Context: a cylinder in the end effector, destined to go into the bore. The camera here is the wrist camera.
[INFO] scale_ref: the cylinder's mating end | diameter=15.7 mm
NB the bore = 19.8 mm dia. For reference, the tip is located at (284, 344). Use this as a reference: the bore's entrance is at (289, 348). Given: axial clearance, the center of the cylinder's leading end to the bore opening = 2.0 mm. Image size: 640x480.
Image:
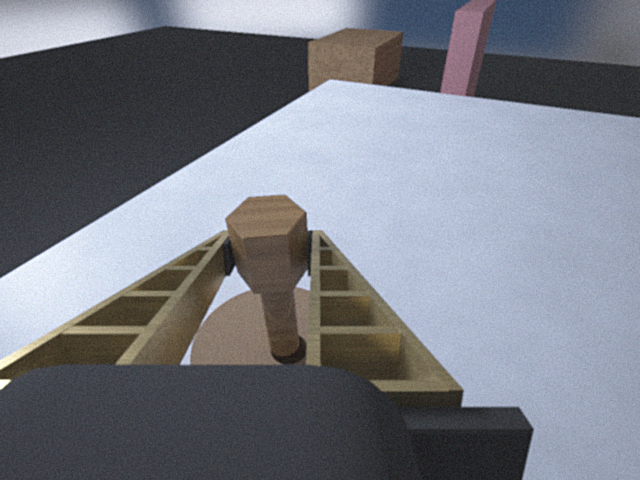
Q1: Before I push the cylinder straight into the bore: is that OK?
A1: Not yet. Tilt the cylinder's top 2 degrees away from the camera, pivoting on its tip. Move the cylinder 2.4 mm right and 1.6 mm towards the camera. Then guide it straight in.
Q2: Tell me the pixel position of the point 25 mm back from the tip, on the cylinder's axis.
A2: (279, 313)
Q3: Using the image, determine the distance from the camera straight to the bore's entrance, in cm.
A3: 21.0 cm
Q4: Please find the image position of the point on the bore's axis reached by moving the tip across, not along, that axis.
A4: (289, 346)
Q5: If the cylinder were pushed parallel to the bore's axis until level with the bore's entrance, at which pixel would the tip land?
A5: (284, 346)
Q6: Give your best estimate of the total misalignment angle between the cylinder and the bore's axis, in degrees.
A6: 3
